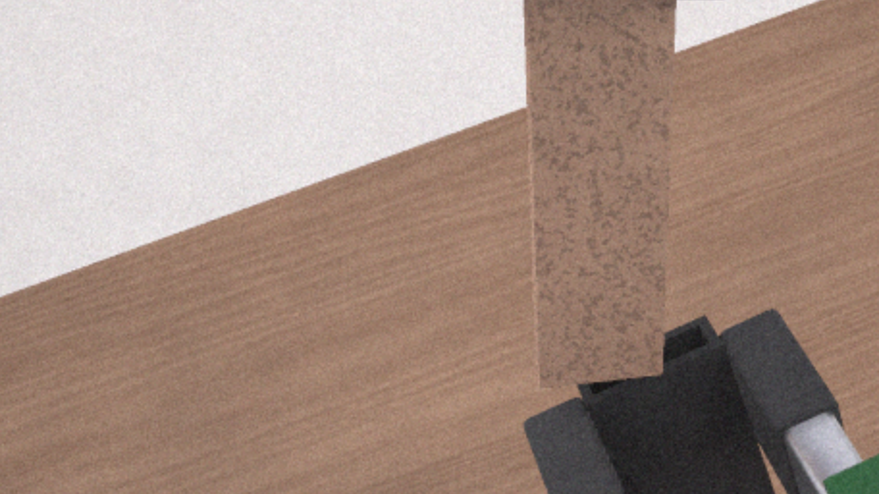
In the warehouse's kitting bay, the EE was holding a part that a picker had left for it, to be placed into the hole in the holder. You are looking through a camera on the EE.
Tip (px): (599, 374)
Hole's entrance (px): (646, 359)
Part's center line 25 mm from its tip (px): (599, 223)
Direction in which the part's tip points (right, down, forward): [-0.01, 0.83, 0.55]
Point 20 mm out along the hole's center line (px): (605, 257)
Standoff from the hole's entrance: 4.1 mm
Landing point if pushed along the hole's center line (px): (607, 394)
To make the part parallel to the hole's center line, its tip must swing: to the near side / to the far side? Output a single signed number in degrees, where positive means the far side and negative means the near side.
2
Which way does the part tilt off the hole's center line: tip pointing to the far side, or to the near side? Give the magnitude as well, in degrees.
2 deg to the near side
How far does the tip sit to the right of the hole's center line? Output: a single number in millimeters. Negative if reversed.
-7.4
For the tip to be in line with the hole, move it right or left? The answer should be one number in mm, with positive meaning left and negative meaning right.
-7.4
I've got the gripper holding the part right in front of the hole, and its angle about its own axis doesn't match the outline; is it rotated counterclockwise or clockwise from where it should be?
It's rotated 4° clockwise from where it should be.
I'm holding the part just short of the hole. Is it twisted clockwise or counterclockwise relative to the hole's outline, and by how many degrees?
Clockwise, 4 degrees.
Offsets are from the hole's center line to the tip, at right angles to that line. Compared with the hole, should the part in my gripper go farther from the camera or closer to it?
It should go farther from the camera.
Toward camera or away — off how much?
3.8 mm toward the camera.
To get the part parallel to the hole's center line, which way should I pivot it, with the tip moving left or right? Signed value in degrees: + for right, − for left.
19
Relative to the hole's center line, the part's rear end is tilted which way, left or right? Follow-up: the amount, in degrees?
19 deg right
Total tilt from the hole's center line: 20 deg
